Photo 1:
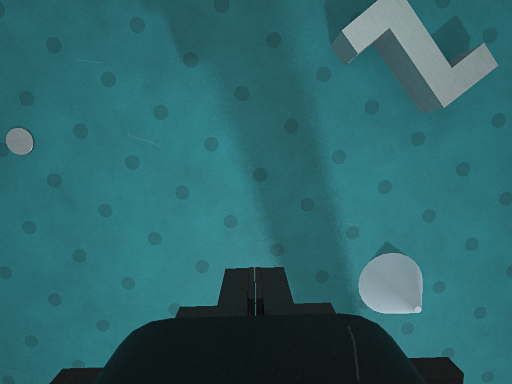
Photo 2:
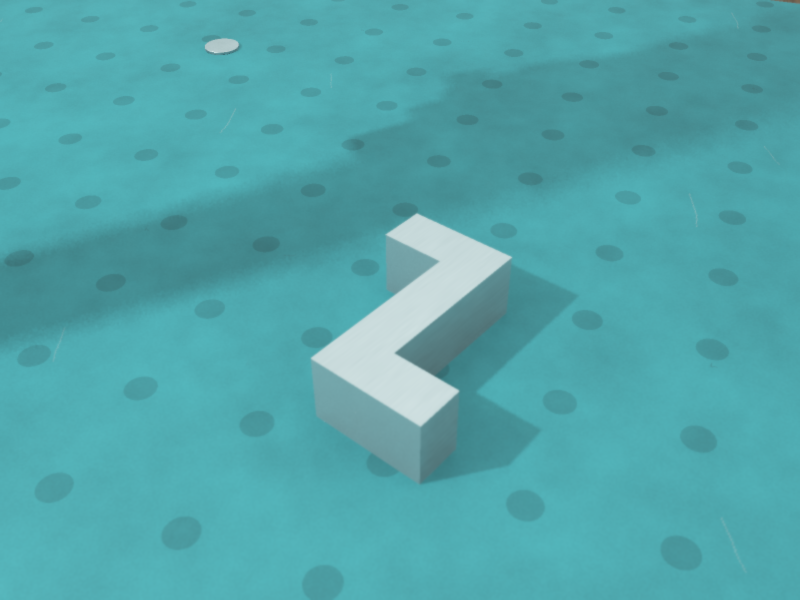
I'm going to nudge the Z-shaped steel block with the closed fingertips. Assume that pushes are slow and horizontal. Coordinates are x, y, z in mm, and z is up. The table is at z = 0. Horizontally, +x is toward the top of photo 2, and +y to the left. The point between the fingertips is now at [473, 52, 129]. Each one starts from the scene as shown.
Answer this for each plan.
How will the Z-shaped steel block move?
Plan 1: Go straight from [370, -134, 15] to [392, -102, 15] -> It slides, and turns counterclockwise by about 30° (seen from above).
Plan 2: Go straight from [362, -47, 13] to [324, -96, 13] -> It slides, and turns counterclockwise by about 35° (seen from above).
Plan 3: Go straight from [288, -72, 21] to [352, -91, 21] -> It slides along with almost no turn.
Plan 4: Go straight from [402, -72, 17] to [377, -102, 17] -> It slides along with almost no turn.
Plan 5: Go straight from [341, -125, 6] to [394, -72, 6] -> It slides, and turns clockwise by about 40° (seen from above).
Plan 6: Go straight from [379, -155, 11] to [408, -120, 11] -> It slides, and turns counterclockwise by about 25° (seen from above).
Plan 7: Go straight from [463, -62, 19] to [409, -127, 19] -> It slides, and turns clockwise by about 35° (seen from above).
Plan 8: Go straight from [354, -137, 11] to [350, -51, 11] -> It slides, and turns clockwise by about 45° (seen from above).
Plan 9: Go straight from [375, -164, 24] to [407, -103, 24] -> It slides, and turns counterclockwise by about 35° (seen from above).
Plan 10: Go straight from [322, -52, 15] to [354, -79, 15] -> It slides along with almost no turn.
